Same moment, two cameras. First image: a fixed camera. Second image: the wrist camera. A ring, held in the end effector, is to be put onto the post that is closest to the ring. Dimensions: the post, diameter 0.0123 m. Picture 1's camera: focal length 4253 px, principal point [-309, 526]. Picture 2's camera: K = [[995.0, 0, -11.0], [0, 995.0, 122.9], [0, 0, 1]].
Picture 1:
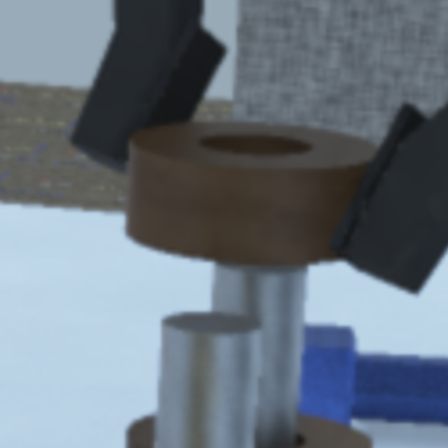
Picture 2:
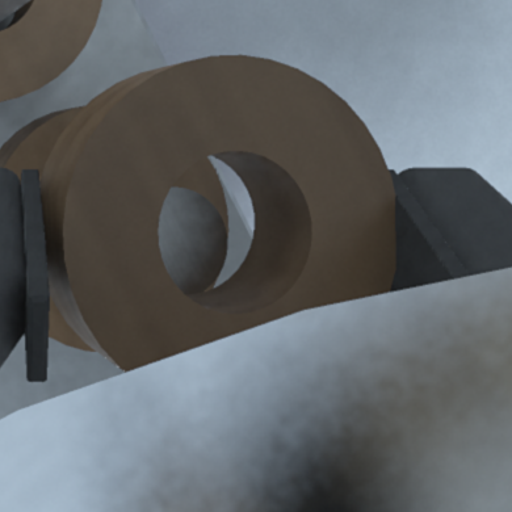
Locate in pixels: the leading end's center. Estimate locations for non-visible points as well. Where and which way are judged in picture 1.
[249, 239]

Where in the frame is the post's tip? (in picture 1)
[260, 263]

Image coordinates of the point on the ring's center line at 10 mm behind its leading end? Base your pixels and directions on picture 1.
[254, 164]

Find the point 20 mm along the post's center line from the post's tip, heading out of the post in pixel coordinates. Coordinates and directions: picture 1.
[270, 113]

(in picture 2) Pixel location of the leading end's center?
[186, 222]

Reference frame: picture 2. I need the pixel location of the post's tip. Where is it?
[173, 244]

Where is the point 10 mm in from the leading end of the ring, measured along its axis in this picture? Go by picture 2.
[225, 229]

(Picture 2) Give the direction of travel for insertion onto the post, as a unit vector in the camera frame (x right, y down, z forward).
[-0.17, 0.03, 0.99]

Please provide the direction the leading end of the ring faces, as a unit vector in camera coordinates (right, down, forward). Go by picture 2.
[-0.17, 0.03, 0.99]

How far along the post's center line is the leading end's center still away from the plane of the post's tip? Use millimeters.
3.6 mm

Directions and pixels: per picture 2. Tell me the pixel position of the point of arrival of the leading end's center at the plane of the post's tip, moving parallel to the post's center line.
[174, 220]

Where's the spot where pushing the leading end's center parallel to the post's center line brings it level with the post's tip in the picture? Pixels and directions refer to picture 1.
[247, 265]

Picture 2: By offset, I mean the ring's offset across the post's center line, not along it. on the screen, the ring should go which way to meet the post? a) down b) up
a

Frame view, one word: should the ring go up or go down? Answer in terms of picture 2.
down

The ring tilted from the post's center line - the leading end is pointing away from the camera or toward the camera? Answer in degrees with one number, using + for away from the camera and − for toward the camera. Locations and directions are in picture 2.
0

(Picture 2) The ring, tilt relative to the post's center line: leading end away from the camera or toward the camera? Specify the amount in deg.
0°

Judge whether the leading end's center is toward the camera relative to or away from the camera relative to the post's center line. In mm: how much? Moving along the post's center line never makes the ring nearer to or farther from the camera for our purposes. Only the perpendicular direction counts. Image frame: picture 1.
2.0 mm toward

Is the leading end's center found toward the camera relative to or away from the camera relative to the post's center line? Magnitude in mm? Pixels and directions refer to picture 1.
2.0 mm toward
